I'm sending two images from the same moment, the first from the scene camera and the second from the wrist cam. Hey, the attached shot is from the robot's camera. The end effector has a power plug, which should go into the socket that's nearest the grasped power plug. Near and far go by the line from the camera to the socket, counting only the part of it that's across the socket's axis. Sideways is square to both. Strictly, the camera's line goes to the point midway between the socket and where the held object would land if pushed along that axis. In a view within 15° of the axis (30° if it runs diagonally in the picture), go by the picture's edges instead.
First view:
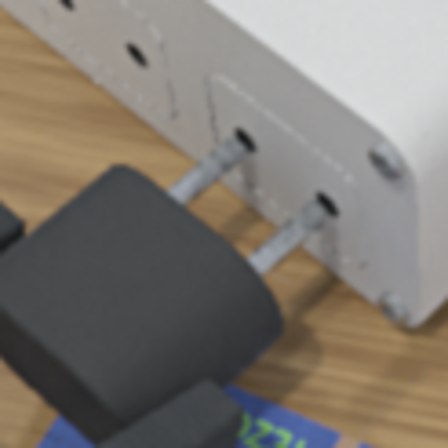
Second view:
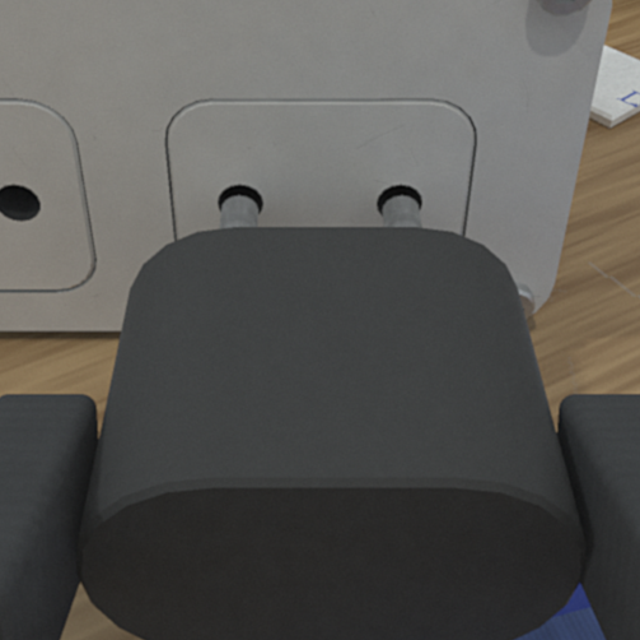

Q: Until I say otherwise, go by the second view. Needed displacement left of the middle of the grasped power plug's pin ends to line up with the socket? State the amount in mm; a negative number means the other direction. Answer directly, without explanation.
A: 0.0
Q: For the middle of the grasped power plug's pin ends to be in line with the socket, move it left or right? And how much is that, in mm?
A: 0.0 mm
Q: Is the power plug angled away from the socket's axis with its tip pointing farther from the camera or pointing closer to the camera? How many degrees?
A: 0 degrees
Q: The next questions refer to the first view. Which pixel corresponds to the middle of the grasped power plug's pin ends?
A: (280, 176)
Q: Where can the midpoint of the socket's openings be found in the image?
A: (286, 172)
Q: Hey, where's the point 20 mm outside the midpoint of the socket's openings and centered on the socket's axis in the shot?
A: (196, 250)
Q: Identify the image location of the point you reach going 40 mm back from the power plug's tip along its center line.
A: (94, 339)
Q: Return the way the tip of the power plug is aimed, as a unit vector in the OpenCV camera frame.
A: [0.64, -0.56, 0.53]
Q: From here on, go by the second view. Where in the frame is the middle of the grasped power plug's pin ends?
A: (320, 208)
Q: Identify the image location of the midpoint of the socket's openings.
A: (320, 203)
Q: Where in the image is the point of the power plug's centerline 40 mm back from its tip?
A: (328, 484)
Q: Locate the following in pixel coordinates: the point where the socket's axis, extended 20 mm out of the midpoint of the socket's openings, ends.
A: (323, 318)
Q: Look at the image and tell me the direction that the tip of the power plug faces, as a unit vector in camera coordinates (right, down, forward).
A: [0.00, -0.61, 0.80]
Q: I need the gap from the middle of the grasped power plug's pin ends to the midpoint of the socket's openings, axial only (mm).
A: 1.3 mm
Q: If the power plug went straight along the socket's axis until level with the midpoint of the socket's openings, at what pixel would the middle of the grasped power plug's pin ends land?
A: (320, 202)
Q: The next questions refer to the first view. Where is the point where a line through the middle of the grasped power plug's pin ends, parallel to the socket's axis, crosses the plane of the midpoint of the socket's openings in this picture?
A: (286, 171)
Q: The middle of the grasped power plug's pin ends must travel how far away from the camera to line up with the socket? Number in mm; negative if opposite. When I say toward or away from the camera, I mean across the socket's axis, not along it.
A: 0.2
